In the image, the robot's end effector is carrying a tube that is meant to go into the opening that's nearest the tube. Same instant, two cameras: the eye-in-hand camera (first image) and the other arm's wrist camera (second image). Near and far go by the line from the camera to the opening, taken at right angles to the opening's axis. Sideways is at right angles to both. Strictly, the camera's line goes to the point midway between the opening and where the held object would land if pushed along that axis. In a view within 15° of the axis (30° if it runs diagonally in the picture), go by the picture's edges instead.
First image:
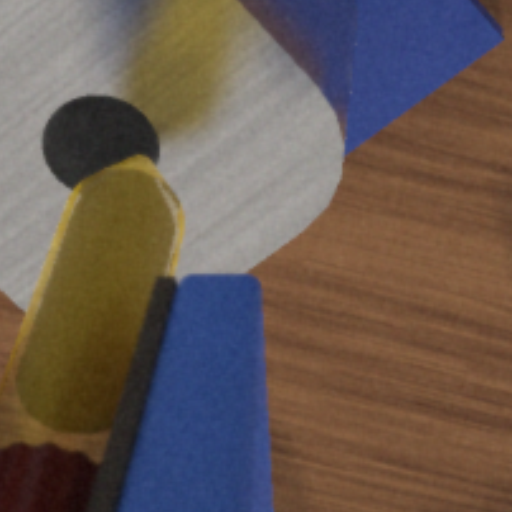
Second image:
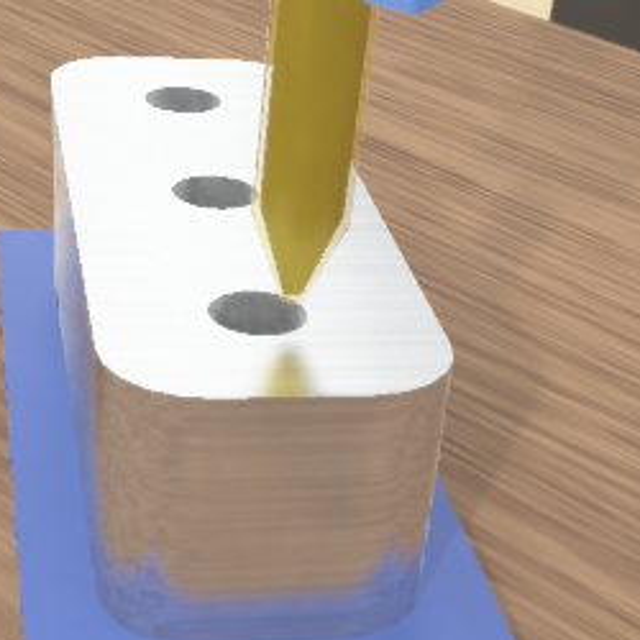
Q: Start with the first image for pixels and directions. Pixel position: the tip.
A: [139, 167]

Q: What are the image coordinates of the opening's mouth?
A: [100, 147]

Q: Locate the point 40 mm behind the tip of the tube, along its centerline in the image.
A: [55, 460]

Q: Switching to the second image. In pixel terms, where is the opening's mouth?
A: [257, 312]

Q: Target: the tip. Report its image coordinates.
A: [291, 298]

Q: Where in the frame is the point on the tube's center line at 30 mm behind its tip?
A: [323, 14]

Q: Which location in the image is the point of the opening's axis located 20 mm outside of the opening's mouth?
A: [269, 134]

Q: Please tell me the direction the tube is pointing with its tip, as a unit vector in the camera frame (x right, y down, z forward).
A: [-0.12, 0.79, 0.60]

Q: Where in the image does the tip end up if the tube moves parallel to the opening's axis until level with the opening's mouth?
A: [289, 324]

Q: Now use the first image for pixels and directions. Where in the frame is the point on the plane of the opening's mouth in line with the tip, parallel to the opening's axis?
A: [145, 151]

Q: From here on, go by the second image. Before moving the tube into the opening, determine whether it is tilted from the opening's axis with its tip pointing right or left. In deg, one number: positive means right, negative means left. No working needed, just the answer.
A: -2

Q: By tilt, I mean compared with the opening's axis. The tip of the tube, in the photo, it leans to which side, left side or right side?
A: left

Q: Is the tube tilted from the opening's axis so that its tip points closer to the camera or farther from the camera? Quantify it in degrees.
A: Farther, 1°

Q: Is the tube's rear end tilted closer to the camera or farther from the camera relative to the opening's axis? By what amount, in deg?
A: Closer, 1°

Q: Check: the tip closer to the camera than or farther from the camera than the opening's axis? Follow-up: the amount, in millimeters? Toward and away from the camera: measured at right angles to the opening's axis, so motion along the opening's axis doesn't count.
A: Closer, 2 mm

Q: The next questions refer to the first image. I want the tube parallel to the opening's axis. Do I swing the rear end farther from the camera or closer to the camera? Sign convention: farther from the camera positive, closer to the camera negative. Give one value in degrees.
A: 1
